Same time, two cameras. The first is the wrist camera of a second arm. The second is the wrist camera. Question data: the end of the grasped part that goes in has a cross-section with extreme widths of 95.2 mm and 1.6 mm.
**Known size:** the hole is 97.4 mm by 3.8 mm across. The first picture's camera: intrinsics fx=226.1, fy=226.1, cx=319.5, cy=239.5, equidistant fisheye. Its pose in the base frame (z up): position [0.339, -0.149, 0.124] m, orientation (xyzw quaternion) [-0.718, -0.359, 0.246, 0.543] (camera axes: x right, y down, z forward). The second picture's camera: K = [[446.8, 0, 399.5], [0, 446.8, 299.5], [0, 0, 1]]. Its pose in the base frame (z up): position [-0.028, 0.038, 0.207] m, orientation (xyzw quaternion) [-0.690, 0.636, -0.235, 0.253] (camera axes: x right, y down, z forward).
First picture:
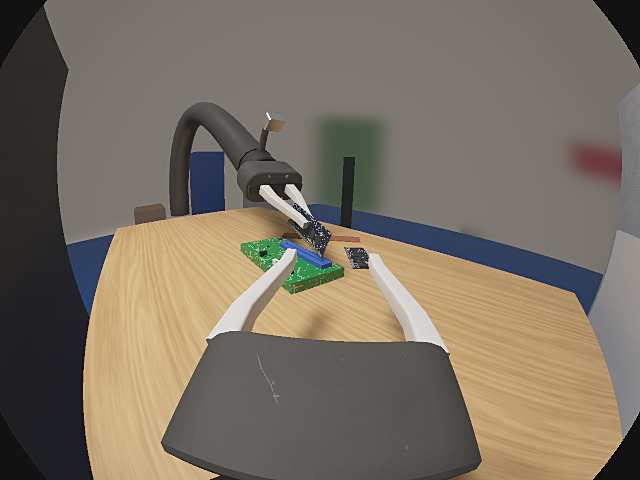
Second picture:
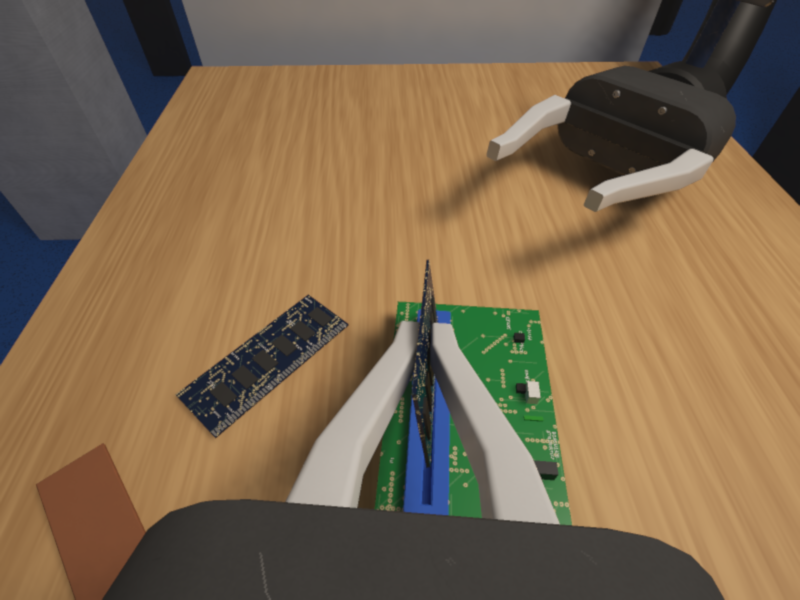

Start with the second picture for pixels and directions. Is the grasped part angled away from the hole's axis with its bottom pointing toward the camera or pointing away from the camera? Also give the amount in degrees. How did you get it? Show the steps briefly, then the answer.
Bottom at (433, 379)
30 mm back along its center line: (424, 325)
If it were straight, that would be at (437, 341)
The difference has a component of 16.4 px away from the camera
At about 1.96 px/mm, that's 16.4 / 1.96 = 8.4 mm
Its top leans asin(8.4 / 30) = 16° that way, so its bottom points toward the camera
Answer: 16° toward
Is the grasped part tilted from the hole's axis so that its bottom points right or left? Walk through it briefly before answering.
Bottom at (433, 379)
30 mm back along its center line: (424, 325)
If it were straight, that would be at (437, 341)
The difference has a component of 14.8 px left
At about 2.43 px/mm, that's 14.8 / 2.43 = 6.1 mm
Its top leans asin(6.1 / 30) = 12° that way, so its bottom points right
Answer: right
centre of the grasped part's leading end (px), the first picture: (302, 238)
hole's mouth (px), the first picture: (302, 251)
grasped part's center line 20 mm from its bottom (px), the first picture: (307, 226)
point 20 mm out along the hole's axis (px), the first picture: (303, 238)
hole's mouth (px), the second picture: (430, 398)
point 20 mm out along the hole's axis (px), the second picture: (432, 377)
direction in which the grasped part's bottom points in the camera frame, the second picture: [0.16, 0.84, 0.52]
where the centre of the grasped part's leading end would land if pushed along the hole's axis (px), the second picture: (430, 399)
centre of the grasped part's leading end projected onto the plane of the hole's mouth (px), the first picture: (302, 251)
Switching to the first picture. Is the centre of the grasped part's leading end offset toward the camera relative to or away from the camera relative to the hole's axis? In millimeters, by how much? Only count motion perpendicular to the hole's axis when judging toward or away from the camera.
0.1 mm away
